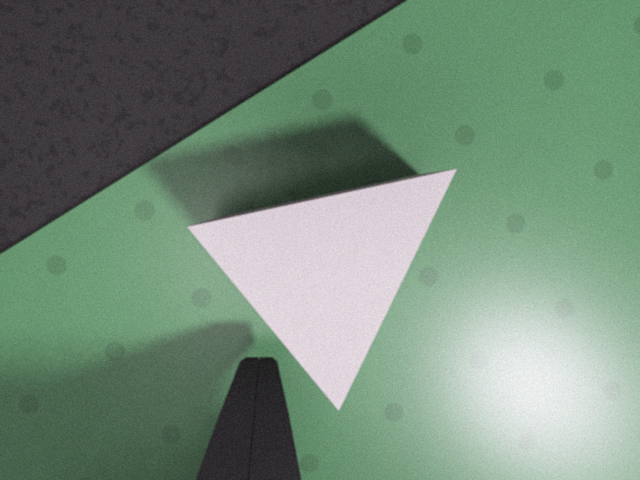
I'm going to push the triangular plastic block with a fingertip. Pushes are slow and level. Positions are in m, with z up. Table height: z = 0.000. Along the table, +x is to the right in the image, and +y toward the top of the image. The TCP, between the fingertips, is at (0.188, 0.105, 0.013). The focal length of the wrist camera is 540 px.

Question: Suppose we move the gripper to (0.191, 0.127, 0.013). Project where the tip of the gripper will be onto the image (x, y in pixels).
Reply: (270, 275)

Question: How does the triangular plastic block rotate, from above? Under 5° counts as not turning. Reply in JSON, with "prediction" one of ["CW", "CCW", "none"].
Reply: {"prediction": "CW"}

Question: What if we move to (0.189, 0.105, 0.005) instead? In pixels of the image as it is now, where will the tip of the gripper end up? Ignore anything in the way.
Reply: (266, 352)

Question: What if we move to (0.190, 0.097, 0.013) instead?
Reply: (266, 392)

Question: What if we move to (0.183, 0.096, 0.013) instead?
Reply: (239, 397)
